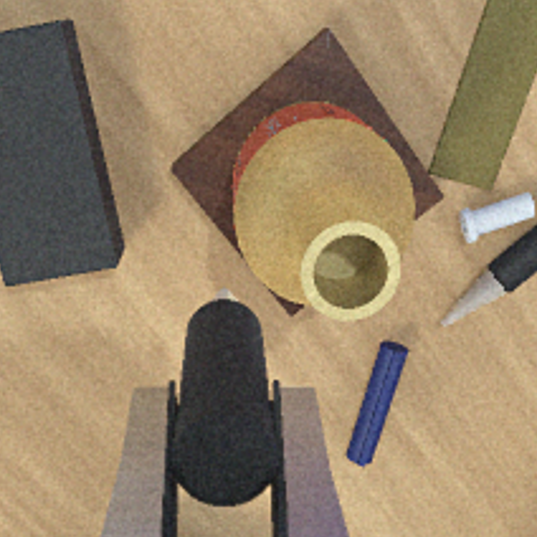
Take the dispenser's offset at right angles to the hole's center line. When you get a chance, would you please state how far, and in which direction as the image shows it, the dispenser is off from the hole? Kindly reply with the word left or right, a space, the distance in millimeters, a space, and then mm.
left 21.0 mm
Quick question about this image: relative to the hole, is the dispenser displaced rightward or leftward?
It's displaced leftward.
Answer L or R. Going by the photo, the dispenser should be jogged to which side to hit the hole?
R
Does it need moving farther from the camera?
Yes.
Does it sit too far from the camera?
No.
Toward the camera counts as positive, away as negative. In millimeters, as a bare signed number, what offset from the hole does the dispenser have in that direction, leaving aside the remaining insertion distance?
7.4
